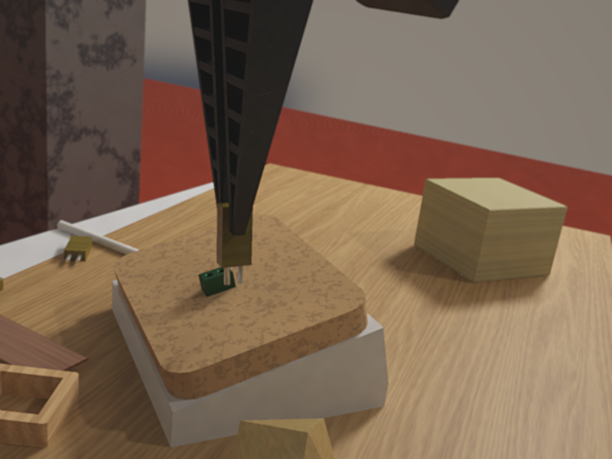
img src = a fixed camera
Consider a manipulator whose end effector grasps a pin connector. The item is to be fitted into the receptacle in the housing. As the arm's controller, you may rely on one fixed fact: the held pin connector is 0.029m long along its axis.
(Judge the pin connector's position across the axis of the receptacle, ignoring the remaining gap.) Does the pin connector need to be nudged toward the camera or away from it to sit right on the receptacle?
Away from it
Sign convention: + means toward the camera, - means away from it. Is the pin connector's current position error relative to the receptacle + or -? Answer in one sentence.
The error is +.
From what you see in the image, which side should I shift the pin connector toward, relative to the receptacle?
The left
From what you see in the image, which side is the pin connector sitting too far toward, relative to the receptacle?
The right
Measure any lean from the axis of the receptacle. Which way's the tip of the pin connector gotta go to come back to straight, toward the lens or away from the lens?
Away
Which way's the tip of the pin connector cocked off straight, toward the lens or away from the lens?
Toward
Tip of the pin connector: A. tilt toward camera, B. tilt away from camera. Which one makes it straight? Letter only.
B
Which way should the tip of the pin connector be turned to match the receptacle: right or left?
Right
